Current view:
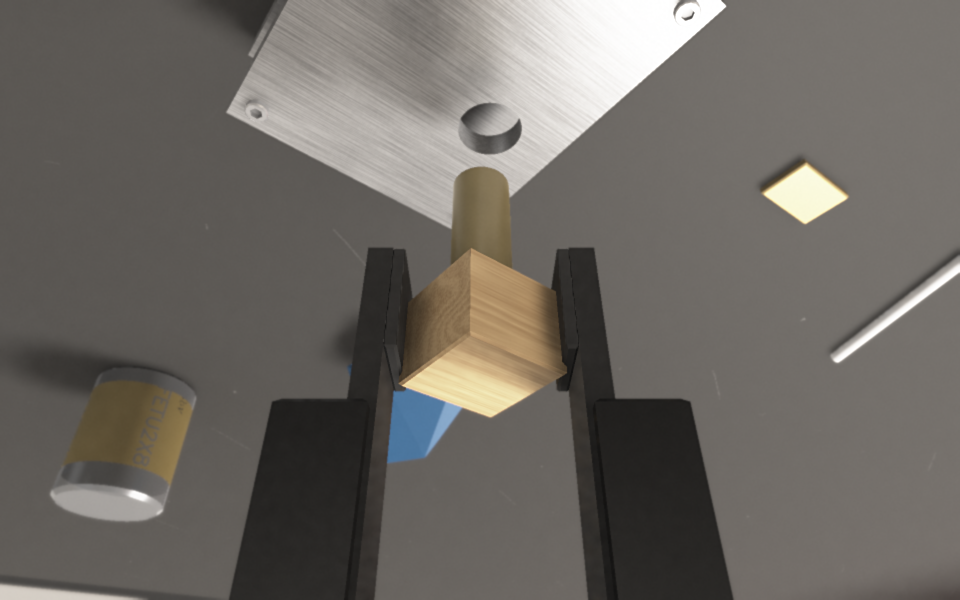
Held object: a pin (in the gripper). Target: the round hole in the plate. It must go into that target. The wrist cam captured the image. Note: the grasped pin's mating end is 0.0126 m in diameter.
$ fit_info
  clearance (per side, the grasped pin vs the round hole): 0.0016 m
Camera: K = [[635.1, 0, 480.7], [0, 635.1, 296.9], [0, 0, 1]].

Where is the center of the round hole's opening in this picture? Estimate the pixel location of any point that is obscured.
(489, 129)
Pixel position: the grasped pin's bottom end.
(481, 188)
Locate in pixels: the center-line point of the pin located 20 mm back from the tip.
(481, 255)
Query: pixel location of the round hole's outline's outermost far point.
(489, 154)
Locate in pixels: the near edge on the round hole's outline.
(489, 102)
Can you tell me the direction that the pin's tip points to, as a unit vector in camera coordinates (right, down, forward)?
[0.00, -0.80, 0.60]
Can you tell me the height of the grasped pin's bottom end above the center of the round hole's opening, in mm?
21
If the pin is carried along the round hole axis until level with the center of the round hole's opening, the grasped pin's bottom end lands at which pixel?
(481, 128)
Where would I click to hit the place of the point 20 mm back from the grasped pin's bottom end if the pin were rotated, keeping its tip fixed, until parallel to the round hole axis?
(480, 256)
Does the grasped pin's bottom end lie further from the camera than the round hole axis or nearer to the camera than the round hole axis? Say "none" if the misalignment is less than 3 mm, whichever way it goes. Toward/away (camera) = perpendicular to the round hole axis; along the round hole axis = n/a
none
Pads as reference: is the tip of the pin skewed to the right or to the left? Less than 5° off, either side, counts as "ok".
ok
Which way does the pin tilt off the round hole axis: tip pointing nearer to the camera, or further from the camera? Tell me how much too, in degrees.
1° further
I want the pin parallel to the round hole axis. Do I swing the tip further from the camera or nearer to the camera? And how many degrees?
1° nearer
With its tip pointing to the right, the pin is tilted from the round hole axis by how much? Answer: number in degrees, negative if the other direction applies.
0
